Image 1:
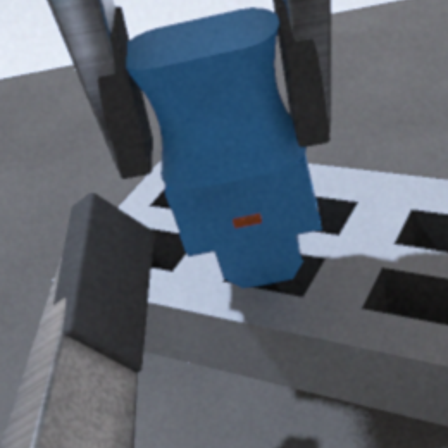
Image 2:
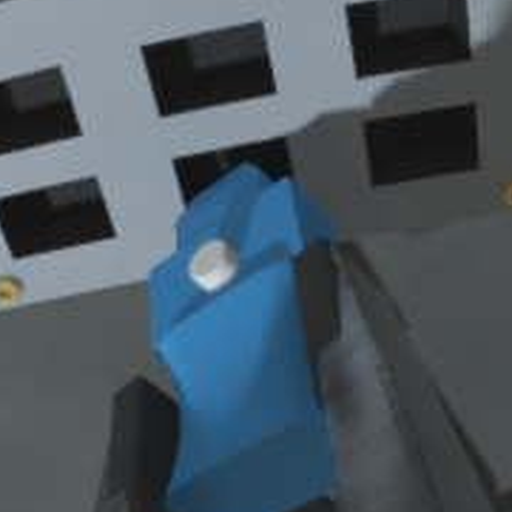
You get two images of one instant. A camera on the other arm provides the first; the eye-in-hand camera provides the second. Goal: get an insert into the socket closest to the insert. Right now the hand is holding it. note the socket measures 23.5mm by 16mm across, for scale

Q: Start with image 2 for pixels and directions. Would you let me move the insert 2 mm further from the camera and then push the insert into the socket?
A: No. That move goes the wrong way. Swing the insert's back end 5° nearer to the camera, pivoting on its leading end. Turn it 28° clockwise, as seen from its back end. Shift the insert 2 mm nearer to the camera. Then slide it straight in.
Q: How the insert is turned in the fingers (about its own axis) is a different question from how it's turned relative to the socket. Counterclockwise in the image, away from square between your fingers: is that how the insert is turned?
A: No
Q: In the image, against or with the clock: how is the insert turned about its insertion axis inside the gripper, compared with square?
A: with the clock
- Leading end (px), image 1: (266, 272)
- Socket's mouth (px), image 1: (274, 269)
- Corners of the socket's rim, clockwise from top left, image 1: (248, 244), (326, 257), (303, 297), (222, 282)
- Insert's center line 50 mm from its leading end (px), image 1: (222, 120)
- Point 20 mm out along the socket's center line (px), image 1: (261, 209)
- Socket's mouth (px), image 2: (236, 180)
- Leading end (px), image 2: (232, 192)
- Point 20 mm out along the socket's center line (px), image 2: (243, 234)
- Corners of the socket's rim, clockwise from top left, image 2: (170, 158), (286, 135), (298, 201), (188, 222)
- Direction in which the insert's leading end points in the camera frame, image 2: [-0.03, -0.75, 0.66]
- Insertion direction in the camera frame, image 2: [-0.01, -0.69, 0.72]
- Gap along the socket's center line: 1 mm
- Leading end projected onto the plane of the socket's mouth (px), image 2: (232, 190)
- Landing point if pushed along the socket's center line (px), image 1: (266, 274)
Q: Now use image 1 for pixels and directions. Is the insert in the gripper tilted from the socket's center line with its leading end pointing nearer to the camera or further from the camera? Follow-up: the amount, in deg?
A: Further, 4°
